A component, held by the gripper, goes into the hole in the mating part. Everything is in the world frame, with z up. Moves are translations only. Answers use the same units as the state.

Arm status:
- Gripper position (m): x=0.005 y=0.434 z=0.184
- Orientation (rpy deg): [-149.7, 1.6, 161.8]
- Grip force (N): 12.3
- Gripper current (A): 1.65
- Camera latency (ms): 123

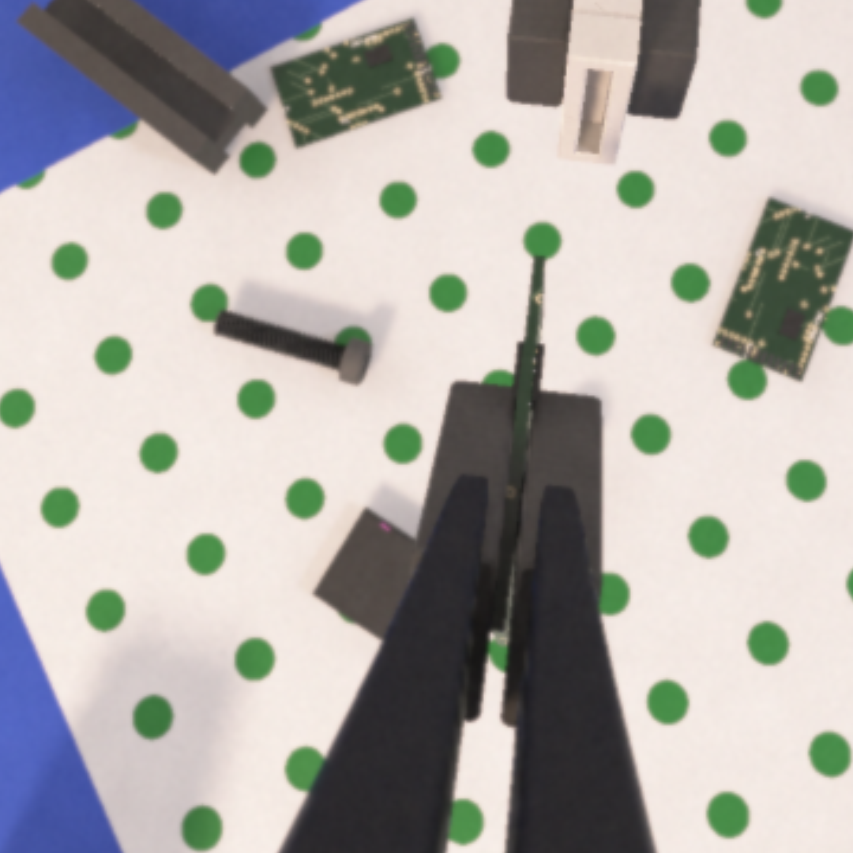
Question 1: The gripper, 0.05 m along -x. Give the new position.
x=-0.045 y=0.434 z=0.184
